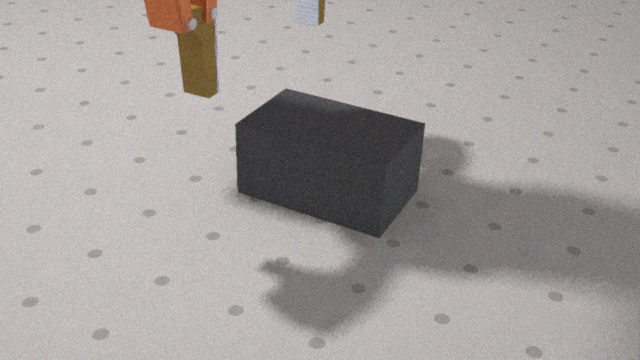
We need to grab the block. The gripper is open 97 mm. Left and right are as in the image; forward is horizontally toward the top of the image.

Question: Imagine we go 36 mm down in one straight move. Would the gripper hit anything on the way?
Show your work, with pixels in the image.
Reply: Path of the gripper's tip: (261, 53) to (262, 118)
Height above the table: 88 mm to 52 mm
Nothing is in the way.
Answer: No.
